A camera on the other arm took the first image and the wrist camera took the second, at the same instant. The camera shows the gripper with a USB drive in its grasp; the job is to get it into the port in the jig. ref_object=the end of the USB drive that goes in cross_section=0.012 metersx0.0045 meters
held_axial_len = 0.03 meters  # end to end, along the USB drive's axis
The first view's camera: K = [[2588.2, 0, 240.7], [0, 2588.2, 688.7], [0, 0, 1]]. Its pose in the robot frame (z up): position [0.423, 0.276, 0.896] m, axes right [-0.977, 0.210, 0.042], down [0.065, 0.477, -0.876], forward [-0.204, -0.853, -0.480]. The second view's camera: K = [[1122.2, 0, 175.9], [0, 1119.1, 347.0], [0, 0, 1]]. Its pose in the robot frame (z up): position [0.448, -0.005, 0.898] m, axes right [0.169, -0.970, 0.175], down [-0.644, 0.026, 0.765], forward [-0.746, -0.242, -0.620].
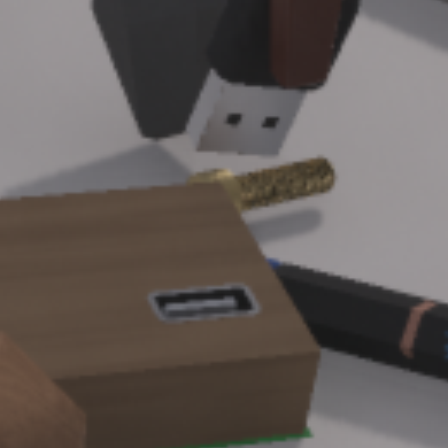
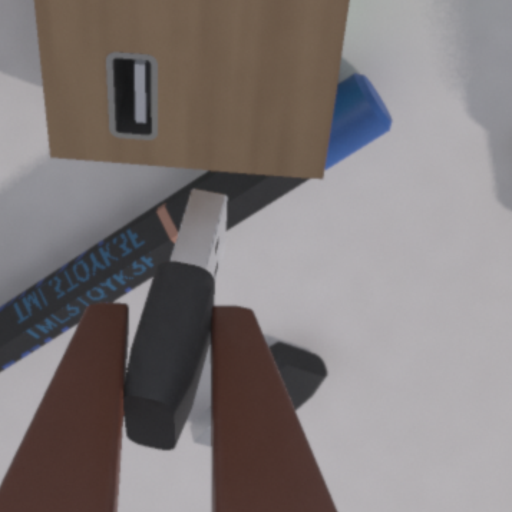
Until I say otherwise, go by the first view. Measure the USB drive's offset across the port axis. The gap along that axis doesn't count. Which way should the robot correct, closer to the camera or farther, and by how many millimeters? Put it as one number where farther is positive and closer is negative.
-13 mm

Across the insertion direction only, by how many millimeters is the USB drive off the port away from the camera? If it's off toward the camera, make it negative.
+13 mm

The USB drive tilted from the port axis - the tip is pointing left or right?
Left

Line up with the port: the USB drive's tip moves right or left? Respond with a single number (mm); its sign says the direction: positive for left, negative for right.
0

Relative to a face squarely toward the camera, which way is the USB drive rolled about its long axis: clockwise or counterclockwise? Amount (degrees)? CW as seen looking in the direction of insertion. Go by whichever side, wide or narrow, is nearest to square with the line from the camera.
33° counterclockwise

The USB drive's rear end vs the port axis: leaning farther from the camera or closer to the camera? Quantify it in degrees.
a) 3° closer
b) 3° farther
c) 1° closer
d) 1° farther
a

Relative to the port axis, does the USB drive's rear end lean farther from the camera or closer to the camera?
Closer

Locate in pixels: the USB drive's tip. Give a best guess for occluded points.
(231, 143)

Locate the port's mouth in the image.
(204, 303)

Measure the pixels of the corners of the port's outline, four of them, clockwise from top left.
(152, 296), (242, 287), (255, 310), (165, 319)

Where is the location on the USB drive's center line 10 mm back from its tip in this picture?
(258, 82)

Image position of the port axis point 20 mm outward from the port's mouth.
(225, 172)

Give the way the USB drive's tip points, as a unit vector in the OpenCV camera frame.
[-0.35, 0.62, 0.70]

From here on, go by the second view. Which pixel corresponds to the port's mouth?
(132, 97)

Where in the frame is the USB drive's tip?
(209, 219)

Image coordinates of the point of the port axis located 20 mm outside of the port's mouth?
(111, 200)

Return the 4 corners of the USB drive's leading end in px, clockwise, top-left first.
(192, 187), (227, 194), (225, 249), (192, 242)

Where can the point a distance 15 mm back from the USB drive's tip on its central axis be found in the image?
(180, 316)

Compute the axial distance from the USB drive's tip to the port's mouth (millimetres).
16

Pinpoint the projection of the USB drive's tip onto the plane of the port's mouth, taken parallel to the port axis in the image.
(219, 137)

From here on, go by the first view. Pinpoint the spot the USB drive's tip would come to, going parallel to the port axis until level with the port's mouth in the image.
(214, 246)
